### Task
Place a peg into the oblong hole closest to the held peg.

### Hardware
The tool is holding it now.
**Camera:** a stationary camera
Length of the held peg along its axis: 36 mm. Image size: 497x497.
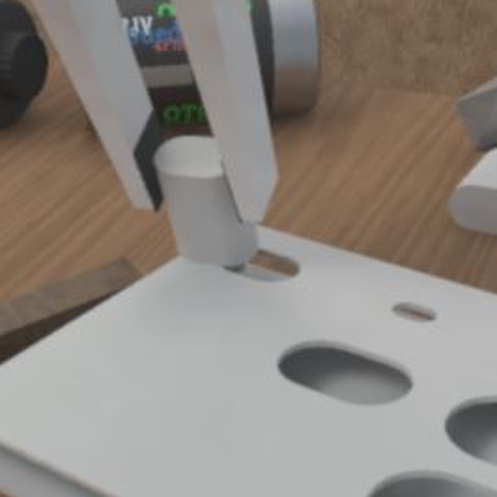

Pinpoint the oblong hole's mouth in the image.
(259, 263)
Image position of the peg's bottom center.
(218, 244)
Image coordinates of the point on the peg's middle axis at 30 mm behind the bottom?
(200, 171)
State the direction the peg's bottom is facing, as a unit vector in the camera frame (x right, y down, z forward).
[0.20, 0.66, 0.72]
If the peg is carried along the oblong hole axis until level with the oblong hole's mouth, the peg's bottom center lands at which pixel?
(218, 253)
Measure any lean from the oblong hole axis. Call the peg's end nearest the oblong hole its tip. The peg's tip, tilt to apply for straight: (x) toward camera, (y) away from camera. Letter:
x
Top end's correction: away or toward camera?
away
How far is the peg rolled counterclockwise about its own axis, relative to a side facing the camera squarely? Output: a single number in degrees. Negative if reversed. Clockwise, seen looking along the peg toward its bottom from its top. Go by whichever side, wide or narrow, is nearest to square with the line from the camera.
-29
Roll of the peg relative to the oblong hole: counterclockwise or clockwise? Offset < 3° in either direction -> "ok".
counterclockwise
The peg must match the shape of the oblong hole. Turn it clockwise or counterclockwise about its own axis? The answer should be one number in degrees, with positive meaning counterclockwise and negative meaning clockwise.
-15
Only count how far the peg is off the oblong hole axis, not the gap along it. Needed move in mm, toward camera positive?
7.3 mm
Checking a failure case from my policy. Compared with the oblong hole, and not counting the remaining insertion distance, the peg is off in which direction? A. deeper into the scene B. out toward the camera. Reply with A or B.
A
